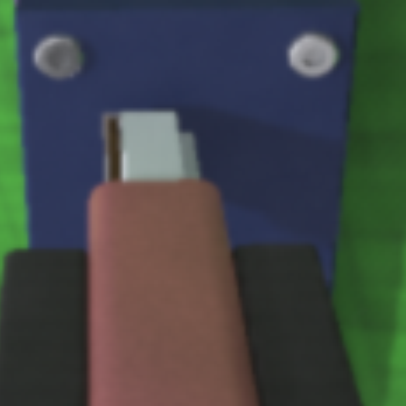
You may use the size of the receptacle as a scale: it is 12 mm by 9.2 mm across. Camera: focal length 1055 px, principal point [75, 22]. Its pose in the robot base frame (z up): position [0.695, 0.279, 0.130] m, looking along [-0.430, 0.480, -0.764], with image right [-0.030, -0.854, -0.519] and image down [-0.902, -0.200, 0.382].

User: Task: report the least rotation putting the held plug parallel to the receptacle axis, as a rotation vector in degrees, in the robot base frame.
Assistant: [-2, 2, 1]
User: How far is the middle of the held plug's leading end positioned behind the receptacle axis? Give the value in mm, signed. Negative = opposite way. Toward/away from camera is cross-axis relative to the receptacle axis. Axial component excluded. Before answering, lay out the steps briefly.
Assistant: Leading end at [148, 149], receptacle at [134, 156]
Gap along the axis ≈ 2.7 mm
Pushed straight in, it lands at [147, 138]
Its miss has a component of 18.2 px toward the viewer
Scale that way ≈ 6.62 px/mm
Offset = 18.2 / 6.62 = 2.7 mm
So: -2.7
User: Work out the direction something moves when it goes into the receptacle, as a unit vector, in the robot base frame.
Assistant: [0.00, 0.49, -0.87]
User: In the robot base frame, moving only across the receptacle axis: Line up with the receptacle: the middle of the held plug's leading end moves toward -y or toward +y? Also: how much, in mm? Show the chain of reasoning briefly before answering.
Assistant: Move to the right ≈ -1.7 mm, along [0.03, -0.87, -0.49]
Move away from the viewer ≈ 2.8 mm, along [-1.00, -0.02, -0.01]
y: -1.7 × -0.87 + 2.8 × -0.02 = 1.4 mm
So: 1.4 mm +y
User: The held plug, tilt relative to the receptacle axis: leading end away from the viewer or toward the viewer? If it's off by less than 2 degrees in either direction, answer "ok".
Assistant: Toward
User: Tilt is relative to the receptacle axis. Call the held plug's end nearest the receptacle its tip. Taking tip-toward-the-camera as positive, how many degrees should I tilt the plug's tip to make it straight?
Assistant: -3 degrees
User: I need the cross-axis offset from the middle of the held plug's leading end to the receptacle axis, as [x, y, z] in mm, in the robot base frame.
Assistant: [-2.8, 1.5, 0.8]
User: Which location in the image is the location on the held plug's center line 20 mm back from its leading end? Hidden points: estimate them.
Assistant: [157, 255]
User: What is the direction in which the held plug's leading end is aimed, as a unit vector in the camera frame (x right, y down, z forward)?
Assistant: [0.01, -0.47, 0.88]
